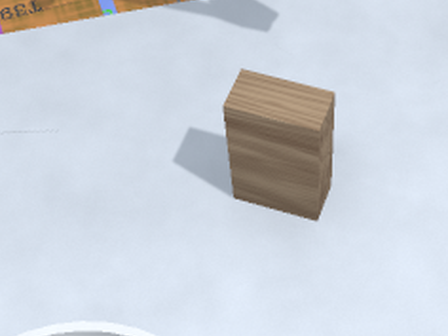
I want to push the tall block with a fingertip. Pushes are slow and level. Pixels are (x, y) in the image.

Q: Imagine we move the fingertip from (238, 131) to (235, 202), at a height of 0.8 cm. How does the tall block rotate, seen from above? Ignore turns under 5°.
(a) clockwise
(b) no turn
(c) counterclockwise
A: c
